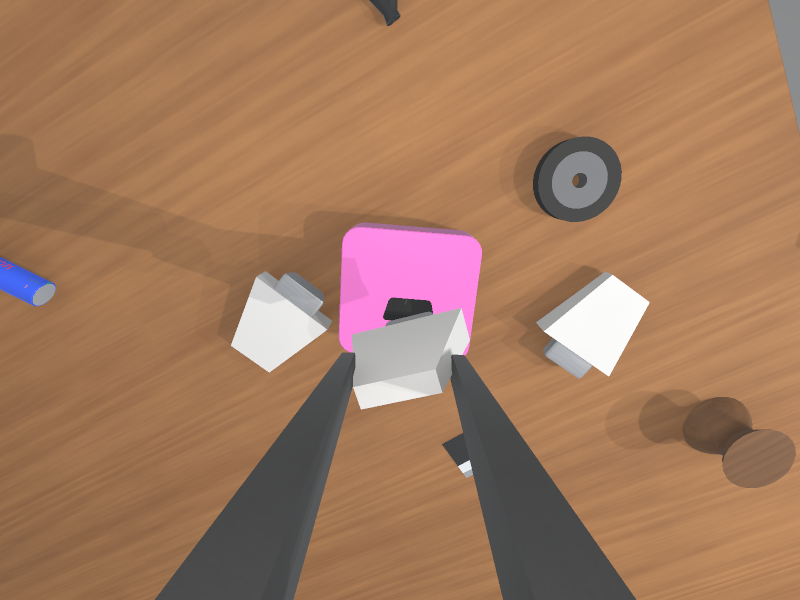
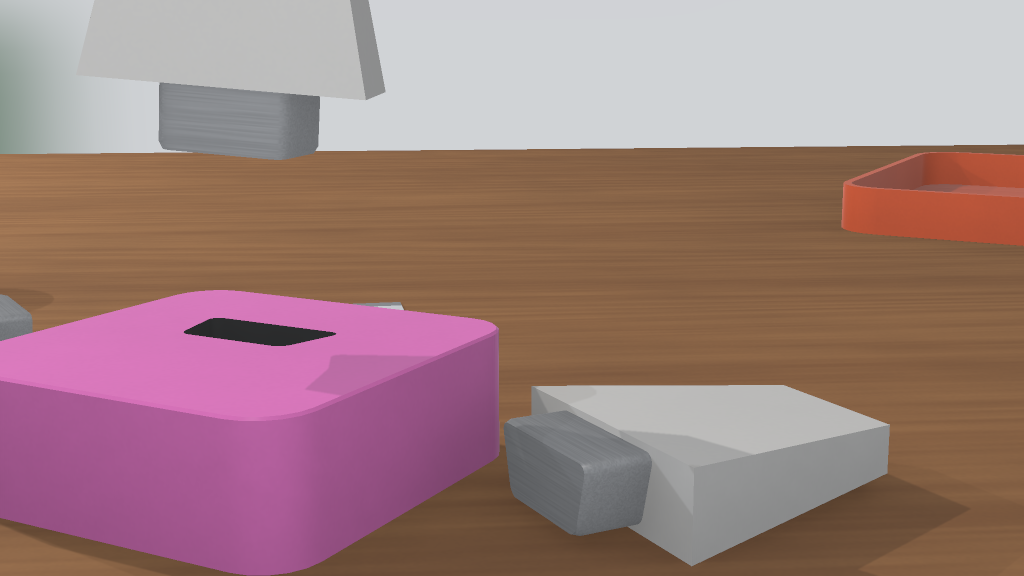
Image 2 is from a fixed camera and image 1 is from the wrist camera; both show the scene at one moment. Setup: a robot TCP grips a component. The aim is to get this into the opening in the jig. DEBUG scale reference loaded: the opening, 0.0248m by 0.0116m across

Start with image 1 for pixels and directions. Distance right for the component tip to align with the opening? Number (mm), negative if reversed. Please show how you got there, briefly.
Tip at (412, 328), opening at (409, 310)
Gap along the axis ≈ 28.6 mm
Pushed straight in, it lands at (412, 307)
Its miss has a component of 2.8 px right
Scale that way ≈ 2.09 px/mm
Offset = 2.8 / 2.09 = 1.3 mm
Answer: -1.3

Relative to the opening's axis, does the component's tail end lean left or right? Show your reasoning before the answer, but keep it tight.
Tip at (412, 328)
50 mm back along its center line: (397, 387)
If it were straight, that would be at (412, 389)
The difference has a component of 14.8 px left
At about 3.47 px/mm, that's 14.8 / 3.47 = 4.3 mm
Its tail end leans asin(4.3 / 50) = 5° that way, so its tip points right
Answer: left

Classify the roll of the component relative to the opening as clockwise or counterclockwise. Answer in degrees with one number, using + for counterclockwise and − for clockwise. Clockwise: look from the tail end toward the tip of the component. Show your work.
Across its tip, its midline runs from (386, 334) to (439, 321)
Matched to the opening, that would run from (384, 325) to (439, 331)
So it's rolled about 21° counterclockwise
Answer: 21

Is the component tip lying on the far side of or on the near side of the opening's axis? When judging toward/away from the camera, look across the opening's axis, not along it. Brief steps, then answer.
Image 1: tip at (412, 328), opening at (409, 310)
Image 2: tip at (232, 150), opening at (253, 332)
Let g be the gap along the axis, d the offset away from image 1's camera, and s the offset to the right in image 1
s ≈ 1.3 mm
In image 1 it looks 7.3 mm out along the axis: 0.31 g + 0.95 d - 0.01 s = 7.3
In image 2 it looks 27.7 mm out along the axis: 0.97 g + 0.19 d + 0.13 s = 27.7
Solving: g = 28.7 mm, d = -1.7 mm
Answer: near side

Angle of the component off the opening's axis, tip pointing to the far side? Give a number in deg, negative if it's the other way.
1
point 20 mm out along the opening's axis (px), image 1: (409, 324)
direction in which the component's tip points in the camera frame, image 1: [0.11, -0.27, 0.95]
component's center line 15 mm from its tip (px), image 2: (234, 50)
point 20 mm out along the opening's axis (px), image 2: (248, 205)
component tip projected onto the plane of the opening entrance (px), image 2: (240, 333)
